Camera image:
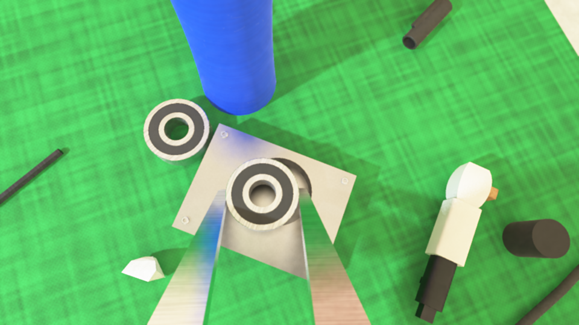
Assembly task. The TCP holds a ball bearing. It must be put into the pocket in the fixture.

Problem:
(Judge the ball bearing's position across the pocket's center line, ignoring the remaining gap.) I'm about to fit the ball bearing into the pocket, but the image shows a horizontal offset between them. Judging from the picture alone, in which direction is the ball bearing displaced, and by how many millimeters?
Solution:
Left, 8.2 mm.
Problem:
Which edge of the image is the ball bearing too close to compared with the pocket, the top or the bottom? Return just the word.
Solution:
bottom
